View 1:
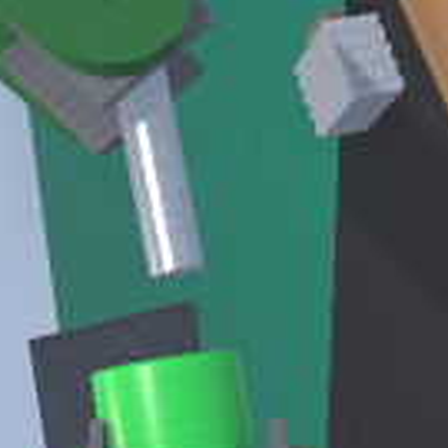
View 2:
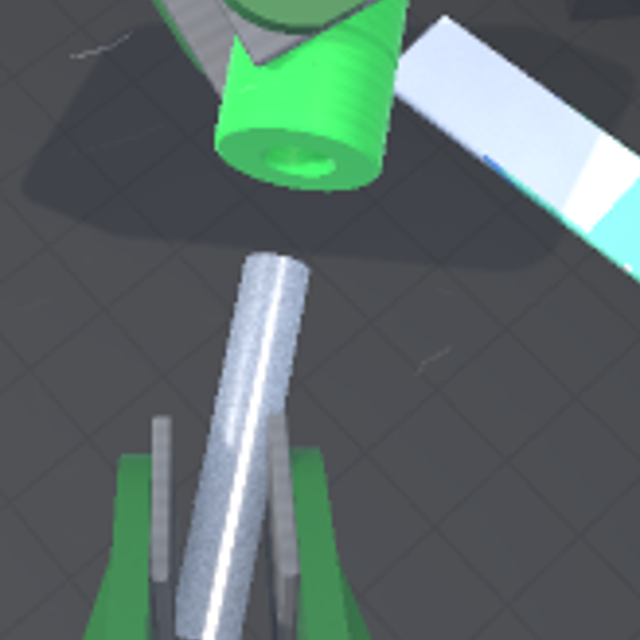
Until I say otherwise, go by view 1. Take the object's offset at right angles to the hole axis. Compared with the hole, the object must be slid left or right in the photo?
Left

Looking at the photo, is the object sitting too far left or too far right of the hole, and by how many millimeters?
Too far right, 2.9 mm

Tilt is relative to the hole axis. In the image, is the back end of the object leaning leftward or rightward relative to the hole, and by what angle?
Leftward, 2°
